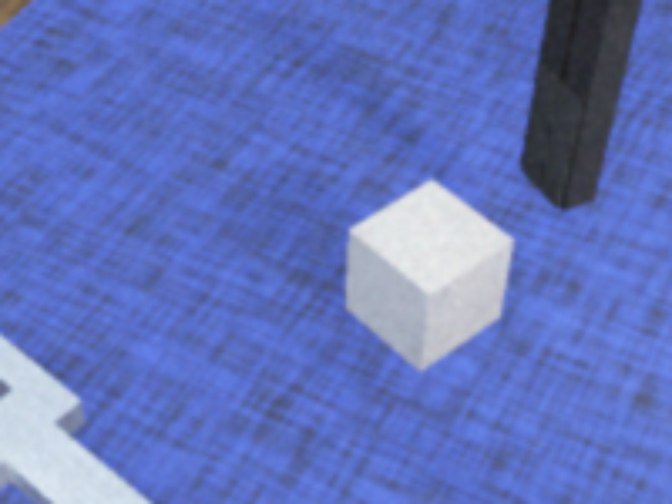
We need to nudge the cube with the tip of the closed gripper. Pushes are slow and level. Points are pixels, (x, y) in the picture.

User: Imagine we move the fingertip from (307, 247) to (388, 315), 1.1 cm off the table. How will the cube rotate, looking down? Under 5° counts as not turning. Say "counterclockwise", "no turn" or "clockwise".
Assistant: counterclockwise
